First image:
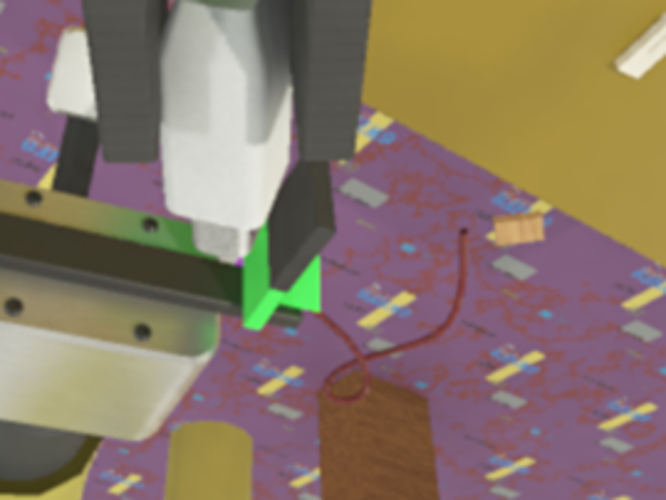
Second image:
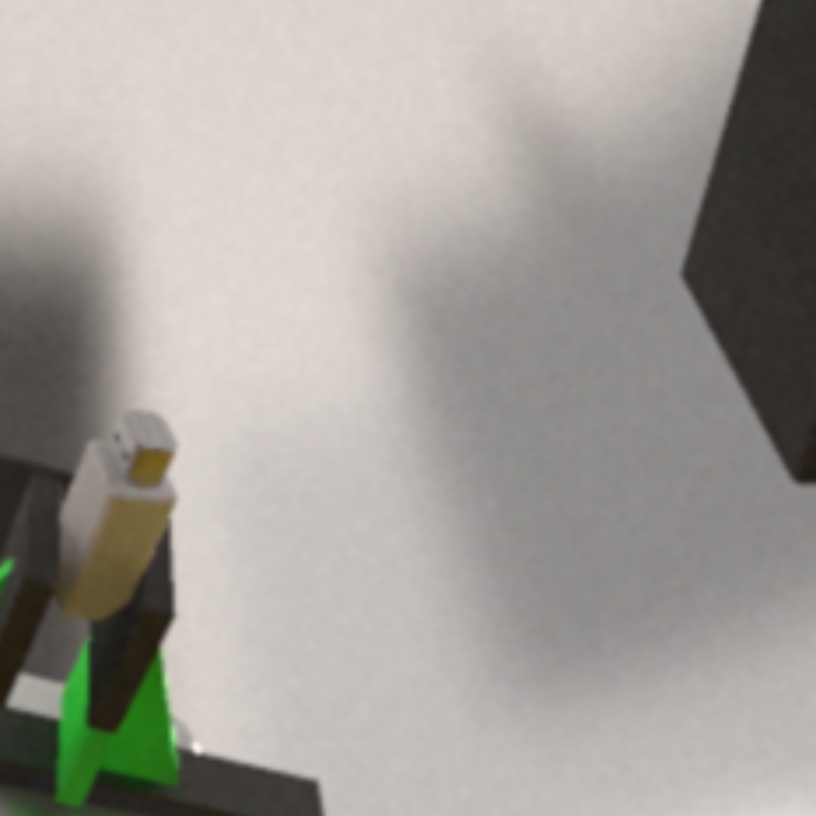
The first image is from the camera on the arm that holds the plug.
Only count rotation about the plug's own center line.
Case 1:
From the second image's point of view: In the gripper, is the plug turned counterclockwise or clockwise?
Counterclockwise
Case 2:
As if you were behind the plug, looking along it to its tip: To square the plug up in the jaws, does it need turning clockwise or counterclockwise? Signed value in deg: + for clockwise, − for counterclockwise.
-18
